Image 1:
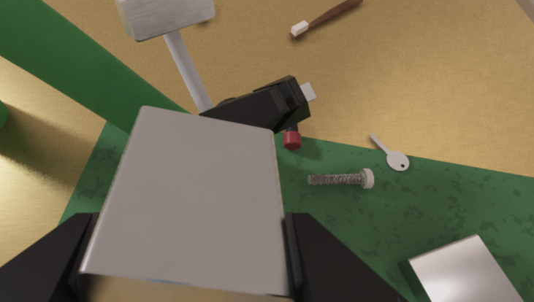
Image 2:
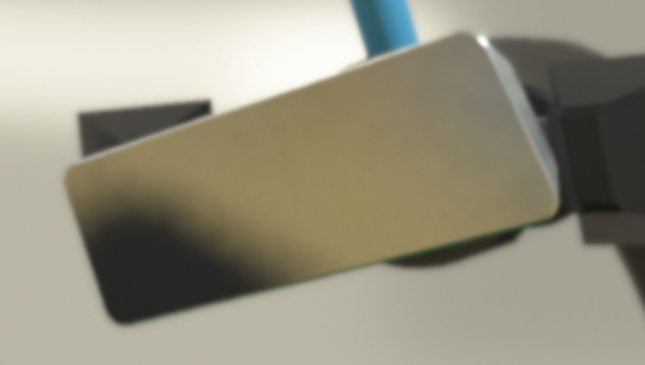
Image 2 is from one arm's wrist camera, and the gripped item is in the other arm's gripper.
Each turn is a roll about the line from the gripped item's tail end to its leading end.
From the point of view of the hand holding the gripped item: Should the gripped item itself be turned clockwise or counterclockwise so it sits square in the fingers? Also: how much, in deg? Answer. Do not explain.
13° counterclockwise
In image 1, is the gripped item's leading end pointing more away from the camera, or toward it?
away
